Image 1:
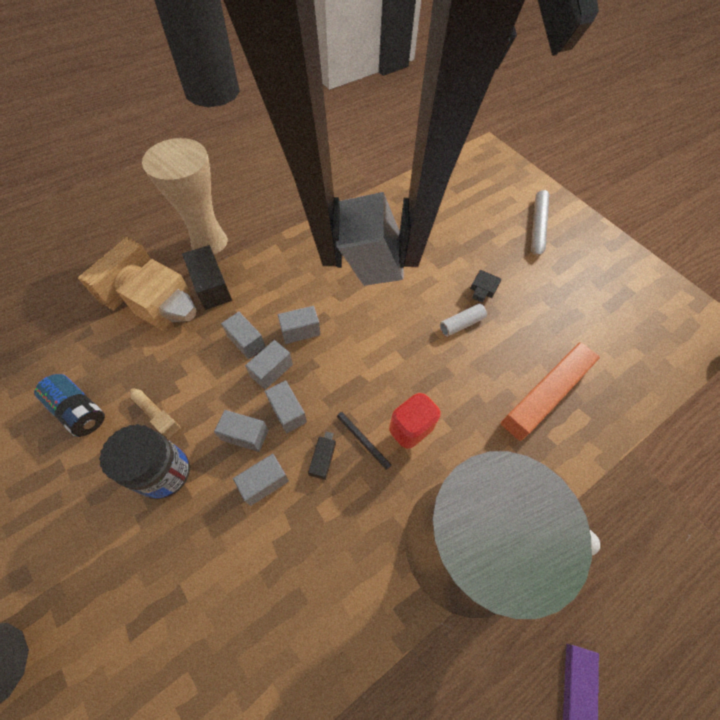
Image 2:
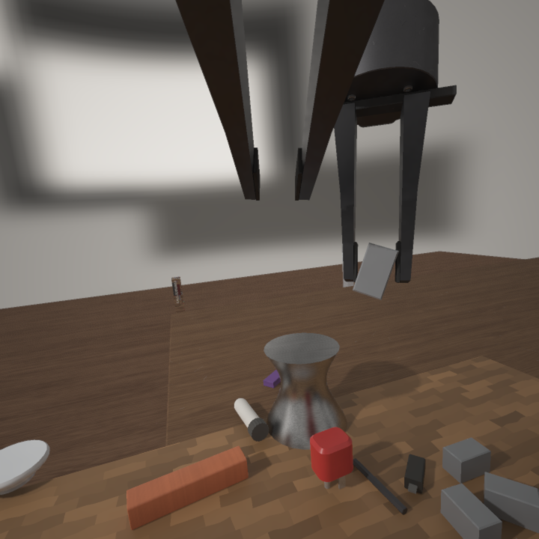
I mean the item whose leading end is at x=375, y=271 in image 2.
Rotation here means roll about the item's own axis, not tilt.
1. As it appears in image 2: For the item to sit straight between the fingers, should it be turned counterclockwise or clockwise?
Counterclockwise
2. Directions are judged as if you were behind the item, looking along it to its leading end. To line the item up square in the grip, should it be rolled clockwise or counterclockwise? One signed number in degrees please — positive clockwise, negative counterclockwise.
17.6
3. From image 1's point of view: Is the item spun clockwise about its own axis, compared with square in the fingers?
No
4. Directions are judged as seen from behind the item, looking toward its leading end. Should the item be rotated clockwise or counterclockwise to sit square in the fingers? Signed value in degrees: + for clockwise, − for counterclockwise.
17.6
